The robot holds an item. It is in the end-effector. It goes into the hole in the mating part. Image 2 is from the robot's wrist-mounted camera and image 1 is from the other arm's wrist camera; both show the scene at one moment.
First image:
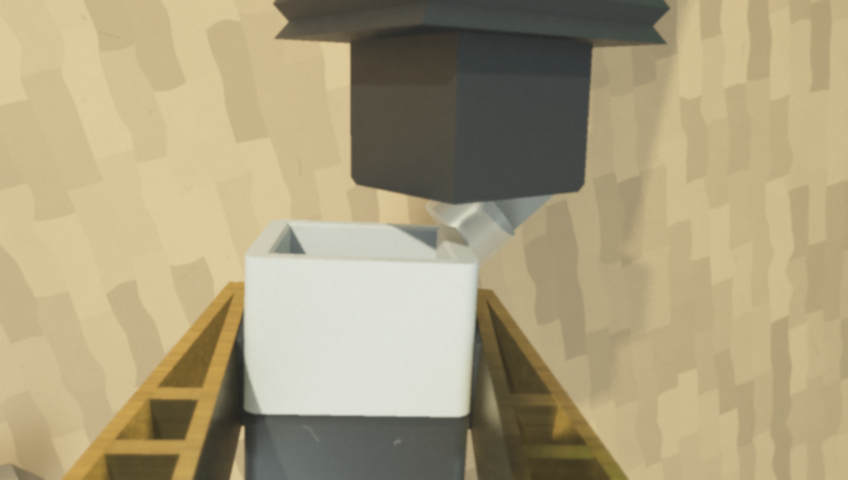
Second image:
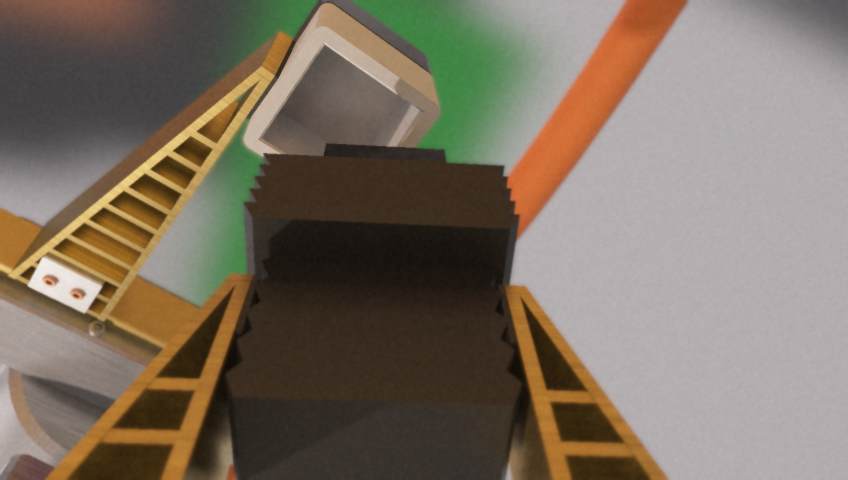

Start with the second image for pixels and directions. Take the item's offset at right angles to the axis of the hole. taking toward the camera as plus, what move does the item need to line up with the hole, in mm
+12 mm
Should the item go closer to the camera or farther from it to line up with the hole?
Closer
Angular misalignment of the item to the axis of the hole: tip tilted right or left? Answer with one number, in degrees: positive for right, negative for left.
2
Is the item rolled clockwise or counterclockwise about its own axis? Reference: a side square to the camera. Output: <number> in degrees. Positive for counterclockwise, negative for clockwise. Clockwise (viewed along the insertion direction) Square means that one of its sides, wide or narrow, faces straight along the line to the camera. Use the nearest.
0
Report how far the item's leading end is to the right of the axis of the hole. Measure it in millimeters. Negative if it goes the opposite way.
9
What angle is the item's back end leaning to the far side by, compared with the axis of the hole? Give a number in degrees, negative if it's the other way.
0
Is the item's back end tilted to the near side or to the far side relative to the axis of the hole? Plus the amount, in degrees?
0°
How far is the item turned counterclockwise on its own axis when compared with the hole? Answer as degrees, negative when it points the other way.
33
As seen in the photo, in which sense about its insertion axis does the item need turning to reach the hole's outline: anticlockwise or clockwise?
clockwise
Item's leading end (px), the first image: (464, 188)
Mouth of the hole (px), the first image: (364, 238)
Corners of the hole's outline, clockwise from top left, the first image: (290, 222), (437, 228), (453, 258), (271, 252)
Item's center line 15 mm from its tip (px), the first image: (467, 81)
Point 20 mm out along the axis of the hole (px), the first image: (368, 104)
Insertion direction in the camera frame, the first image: [-0.05, 0.98, 0.18]
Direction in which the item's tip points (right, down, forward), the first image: [-0.02, 0.98, 0.20]
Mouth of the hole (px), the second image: (341, 126)
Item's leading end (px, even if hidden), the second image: (383, 197)
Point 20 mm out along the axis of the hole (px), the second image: (338, 164)
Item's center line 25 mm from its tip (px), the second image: (380, 257)
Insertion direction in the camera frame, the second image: [-0.06, -0.50, 0.87]
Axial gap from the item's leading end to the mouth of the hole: 9 mm
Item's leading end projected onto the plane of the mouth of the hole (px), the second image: (382, 179)
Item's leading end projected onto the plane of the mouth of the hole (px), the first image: (461, 248)
